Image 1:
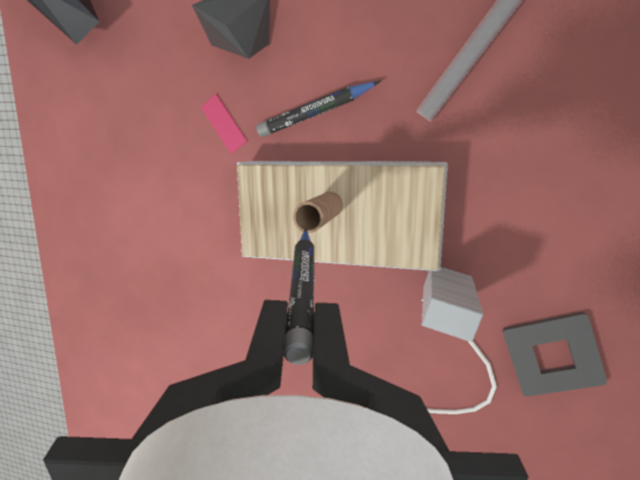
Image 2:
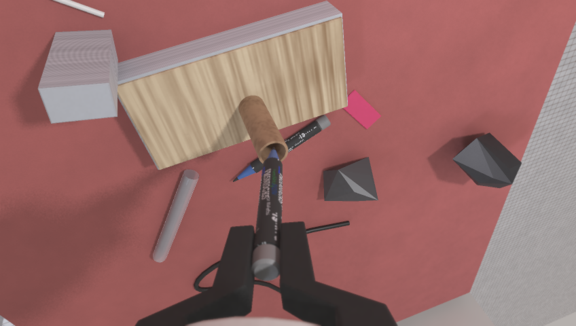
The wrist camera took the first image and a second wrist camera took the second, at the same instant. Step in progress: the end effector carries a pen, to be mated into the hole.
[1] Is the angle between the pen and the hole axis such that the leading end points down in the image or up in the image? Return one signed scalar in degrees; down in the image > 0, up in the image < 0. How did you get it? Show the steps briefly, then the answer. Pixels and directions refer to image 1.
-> Leading end at (305, 229)
50 mm back along its center line: (302, 285)
If it were straight, that would be at (267, 254)
The difference has a component of 30.7 px down in the image
At about 2.38 px/mm, that's 30.7 / 2.38 = 12.9 mm
Its back end leans asin(12.9 / 50) = 15° that way, so its leading end points up in the image
Answer: -15
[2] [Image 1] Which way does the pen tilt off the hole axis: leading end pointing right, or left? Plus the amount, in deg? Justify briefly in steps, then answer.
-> Leading end at (305, 229)
50 mm back along its center line: (302, 285)
If it were straight, that would be at (267, 254)
The difference has a component of 31.2 px right
At about 2.36 px/mm, that's 31.2 / 2.36 = 13.2 mm
Its back end leans asin(13.2 / 50) = 15° that way, so its leading end points left
Answer: 15° left
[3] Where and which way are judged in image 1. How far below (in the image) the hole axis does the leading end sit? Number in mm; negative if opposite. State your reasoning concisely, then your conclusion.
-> Leading end at (305, 229), hole at (307, 217)
Gap along the axis ≈ 2.2 mm
Pushed straight in, it lands at (307, 228)
Its miss has a component of 10.7 px down in the image
Scale that way ≈ 1.88 px/mm
Offset = 10.7 / 1.88 = 5.7 mm
Answer: 5.7
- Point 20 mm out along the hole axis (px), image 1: (295, 225)
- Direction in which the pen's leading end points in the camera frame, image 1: [-0.01, -0.48, 0.88]
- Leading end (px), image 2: (273, 147)
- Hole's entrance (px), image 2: (273, 153)
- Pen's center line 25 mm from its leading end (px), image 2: (272, 171)
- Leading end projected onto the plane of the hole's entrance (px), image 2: (272, 145)
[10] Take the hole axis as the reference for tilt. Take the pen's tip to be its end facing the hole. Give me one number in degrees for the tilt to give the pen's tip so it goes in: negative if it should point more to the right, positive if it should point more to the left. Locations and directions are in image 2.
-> +13°
